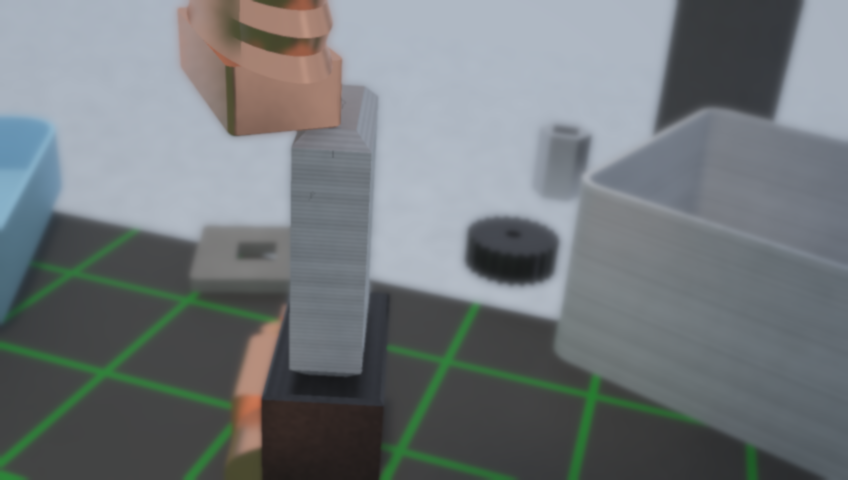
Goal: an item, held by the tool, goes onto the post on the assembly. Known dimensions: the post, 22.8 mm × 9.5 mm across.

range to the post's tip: 11.3 cm
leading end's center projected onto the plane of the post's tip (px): [255, 100]
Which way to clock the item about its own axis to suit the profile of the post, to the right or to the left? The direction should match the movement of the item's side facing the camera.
left
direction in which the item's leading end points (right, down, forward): [-0.07, 0.88, 0.47]
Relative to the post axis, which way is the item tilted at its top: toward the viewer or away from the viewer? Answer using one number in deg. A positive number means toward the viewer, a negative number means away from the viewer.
2
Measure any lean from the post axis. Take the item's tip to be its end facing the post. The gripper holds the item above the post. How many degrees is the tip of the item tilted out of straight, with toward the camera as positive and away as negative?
-2°
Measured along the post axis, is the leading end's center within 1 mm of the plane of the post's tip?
yes
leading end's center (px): [255, 95]
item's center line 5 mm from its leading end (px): [254, 56]
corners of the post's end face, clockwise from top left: [325, 82], [365, 85], [356, 130], [309, 127]
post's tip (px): [339, 104]
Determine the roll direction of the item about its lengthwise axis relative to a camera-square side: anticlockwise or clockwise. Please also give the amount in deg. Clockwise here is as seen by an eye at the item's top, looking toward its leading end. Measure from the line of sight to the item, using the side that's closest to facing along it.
anticlockwise, 16°
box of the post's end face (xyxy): [309, 82, 365, 130]
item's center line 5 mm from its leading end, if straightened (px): [254, 56]
